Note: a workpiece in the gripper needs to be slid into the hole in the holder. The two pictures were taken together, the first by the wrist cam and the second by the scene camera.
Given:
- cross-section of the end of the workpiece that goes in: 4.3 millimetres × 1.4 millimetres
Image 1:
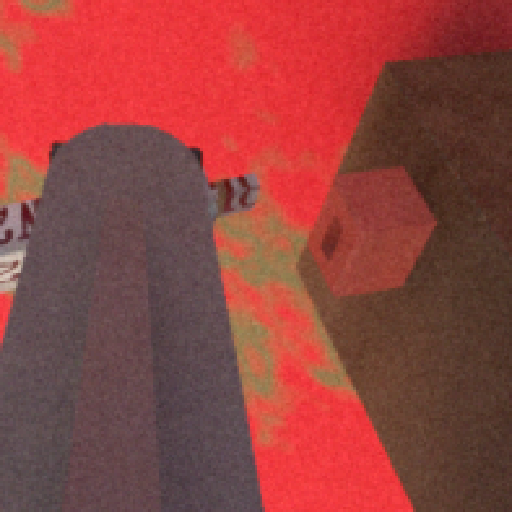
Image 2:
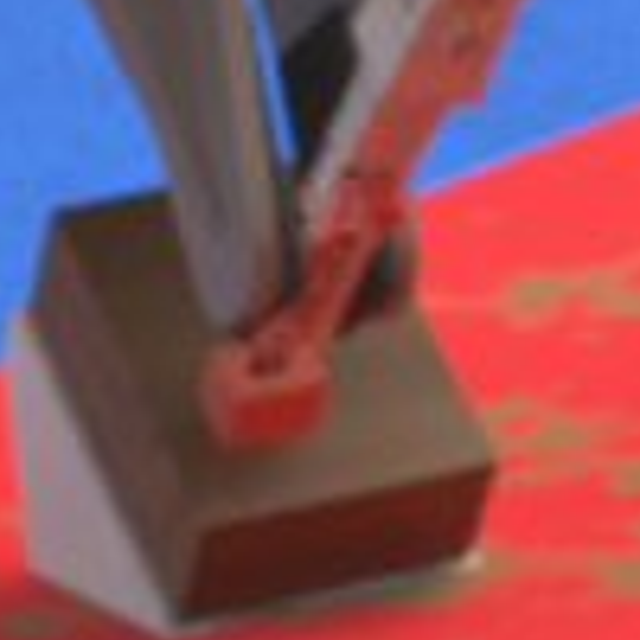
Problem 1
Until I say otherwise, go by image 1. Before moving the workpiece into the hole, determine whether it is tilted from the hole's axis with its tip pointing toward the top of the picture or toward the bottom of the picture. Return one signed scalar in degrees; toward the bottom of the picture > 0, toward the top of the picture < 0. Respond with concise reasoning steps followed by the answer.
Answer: Tip at (254, 190)
20 mm back along its center line: (41, 240)
If it were straight, that would be at (43, 218)
The difference has a component of 21.2 px toward the bottom of the picture
At about 11.57 px/mm, that's 21.2 / 11.57 = 1.8 mm
Its back end leans asin(1.8 / 20) = 5° that way, so its tip points toward the top of the picture
Final answer: -5

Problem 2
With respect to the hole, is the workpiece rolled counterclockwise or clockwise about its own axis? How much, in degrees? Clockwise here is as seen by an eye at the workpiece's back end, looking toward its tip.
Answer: 8 degrees clockwise

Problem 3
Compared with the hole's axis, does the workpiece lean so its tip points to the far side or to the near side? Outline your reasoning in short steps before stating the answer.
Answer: If it were straight, the workpiece would be seen about 65° from end-on
It's seen about 74° from end-on
Its back end leans 74 - 65 = 9° to the far side, so its tip points to the near side
Final answer: near side
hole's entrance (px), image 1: (332, 237)
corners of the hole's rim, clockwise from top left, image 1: (335, 212), (344, 229), (328, 262), (320, 245)
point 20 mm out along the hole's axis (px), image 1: (129, 267)
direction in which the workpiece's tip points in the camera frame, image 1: [0.96, -0.20, 0.19]
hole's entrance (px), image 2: (270, 366)
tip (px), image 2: (267, 357)
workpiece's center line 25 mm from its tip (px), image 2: (353, 188)
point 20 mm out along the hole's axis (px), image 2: (304, 235)
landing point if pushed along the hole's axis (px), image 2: (254, 404)
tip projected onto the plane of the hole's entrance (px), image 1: (324, 181)
